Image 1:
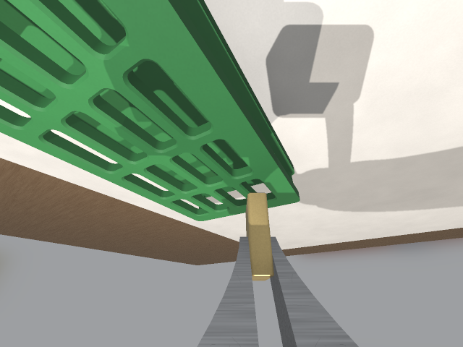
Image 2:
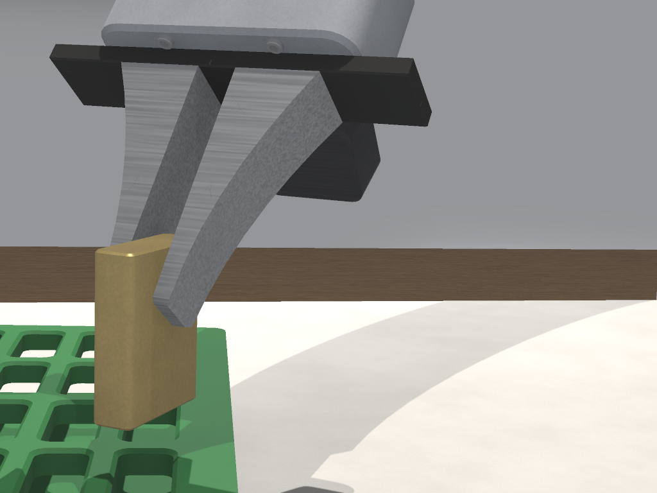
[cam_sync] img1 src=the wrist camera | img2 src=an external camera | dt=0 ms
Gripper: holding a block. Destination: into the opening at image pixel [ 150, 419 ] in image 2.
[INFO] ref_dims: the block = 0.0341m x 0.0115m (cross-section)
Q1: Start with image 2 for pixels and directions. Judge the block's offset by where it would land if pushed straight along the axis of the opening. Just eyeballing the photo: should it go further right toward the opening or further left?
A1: It should go further right.
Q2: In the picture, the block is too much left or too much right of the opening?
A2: Too much left
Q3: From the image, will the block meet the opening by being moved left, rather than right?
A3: No
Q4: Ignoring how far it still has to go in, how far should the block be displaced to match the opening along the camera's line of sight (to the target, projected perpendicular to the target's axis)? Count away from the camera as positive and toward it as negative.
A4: +34 mm
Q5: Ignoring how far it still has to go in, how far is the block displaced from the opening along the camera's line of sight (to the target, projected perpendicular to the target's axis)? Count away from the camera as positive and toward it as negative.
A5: -34 mm
